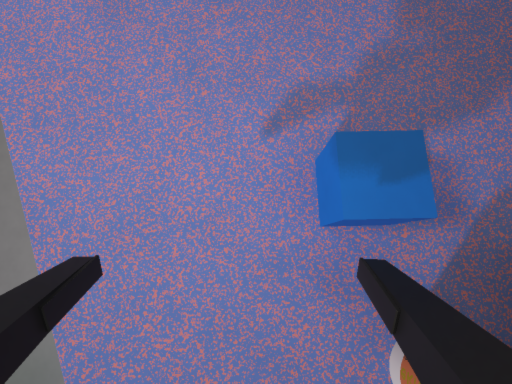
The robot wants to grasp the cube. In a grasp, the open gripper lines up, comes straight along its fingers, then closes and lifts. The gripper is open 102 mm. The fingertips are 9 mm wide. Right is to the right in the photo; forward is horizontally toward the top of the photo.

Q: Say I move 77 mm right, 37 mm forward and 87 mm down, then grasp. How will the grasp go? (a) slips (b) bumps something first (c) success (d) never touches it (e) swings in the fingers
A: c

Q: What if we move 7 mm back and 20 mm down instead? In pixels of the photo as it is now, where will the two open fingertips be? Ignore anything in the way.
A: (125, 276) and (341, 278)

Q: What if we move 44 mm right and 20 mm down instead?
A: (219, 261) and (434, 263)

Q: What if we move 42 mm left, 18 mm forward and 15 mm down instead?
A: (34, 221) and (252, 223)

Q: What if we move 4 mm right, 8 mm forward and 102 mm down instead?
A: (183, 244) and (311, 245)
